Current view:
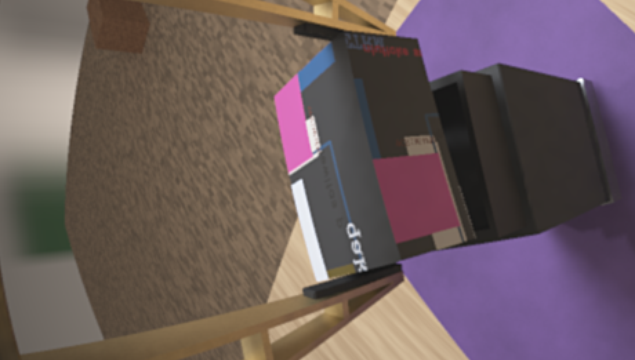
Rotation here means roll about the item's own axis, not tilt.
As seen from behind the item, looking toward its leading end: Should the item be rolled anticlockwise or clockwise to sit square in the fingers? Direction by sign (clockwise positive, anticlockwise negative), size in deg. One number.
19

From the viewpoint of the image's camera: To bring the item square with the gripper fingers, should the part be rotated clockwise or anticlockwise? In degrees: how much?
19° clockwise
